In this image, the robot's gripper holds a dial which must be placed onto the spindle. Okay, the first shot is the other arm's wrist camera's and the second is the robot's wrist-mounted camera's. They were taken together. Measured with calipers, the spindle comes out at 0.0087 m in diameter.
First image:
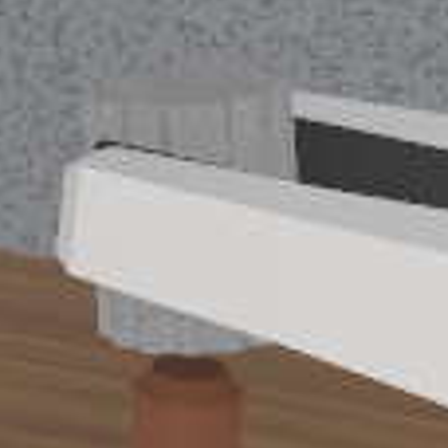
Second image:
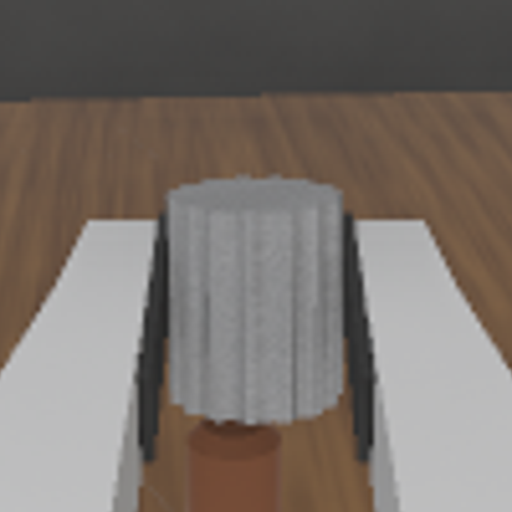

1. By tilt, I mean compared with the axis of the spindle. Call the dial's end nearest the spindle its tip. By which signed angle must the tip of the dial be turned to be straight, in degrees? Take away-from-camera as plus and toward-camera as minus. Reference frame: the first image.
+2°
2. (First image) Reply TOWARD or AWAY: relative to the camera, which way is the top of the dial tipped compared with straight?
AWAY
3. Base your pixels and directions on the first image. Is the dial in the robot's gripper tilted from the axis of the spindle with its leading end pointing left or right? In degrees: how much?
right, 7°
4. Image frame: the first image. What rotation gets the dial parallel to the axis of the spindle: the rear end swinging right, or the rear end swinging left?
right
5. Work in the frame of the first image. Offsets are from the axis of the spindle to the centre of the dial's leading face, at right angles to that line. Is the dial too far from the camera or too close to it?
Too far from the camera, by 1.9 mm.
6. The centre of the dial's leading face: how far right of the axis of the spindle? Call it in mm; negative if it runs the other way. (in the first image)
+0.7
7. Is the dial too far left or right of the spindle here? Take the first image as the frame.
right
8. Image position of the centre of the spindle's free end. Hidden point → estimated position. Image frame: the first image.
(189, 367)
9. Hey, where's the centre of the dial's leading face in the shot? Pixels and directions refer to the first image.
(201, 323)
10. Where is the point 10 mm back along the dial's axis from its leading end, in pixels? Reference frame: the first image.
(192, 194)
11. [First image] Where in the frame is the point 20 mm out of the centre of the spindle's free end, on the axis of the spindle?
(203, 109)
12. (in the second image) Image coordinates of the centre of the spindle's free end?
(233, 423)
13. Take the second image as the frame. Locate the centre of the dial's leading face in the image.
(255, 394)
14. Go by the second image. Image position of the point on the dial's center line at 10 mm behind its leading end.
(255, 287)
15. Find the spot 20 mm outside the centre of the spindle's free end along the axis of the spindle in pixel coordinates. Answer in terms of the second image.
(232, 215)
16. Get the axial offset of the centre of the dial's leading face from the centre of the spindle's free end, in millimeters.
2.9 mm
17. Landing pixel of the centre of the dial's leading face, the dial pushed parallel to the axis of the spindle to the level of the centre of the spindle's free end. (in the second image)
(255, 423)
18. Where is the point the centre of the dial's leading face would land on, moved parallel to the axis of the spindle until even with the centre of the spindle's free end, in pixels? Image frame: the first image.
(199, 359)
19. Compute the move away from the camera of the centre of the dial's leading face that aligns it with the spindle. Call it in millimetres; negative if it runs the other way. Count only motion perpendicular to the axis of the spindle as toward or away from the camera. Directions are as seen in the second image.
+0.1
